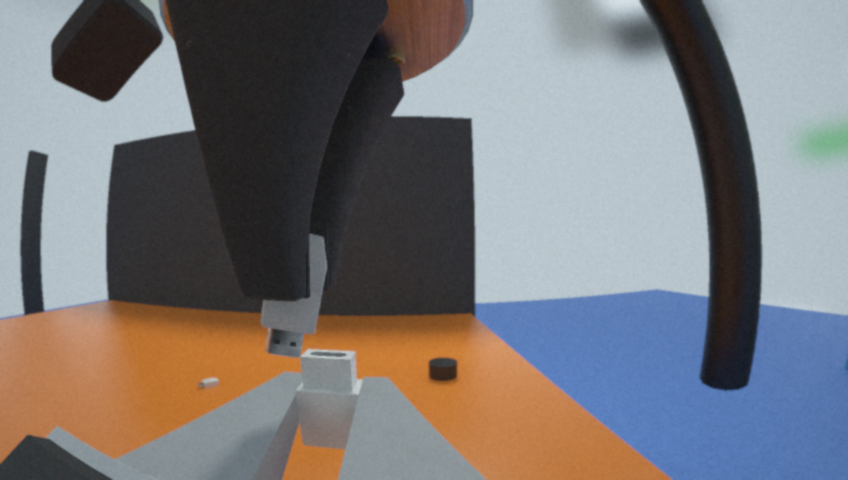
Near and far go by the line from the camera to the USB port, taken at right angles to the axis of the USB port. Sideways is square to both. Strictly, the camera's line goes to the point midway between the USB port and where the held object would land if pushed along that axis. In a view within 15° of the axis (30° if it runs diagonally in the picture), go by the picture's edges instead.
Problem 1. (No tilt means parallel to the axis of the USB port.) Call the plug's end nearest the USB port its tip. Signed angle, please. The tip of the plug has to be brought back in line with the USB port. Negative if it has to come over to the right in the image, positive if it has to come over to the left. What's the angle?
-12°
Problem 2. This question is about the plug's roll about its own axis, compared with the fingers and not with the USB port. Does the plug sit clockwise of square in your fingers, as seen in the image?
No
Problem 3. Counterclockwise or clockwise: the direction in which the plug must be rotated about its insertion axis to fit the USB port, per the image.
clockwise
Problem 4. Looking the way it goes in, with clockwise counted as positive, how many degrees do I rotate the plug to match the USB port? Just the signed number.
+25
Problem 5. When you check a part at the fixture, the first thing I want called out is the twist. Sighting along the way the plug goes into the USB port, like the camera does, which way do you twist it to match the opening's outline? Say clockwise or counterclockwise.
clockwise
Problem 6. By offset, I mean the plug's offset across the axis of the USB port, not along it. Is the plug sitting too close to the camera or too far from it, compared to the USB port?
Too close
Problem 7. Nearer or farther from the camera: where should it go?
farther
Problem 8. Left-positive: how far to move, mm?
-10.7 mm
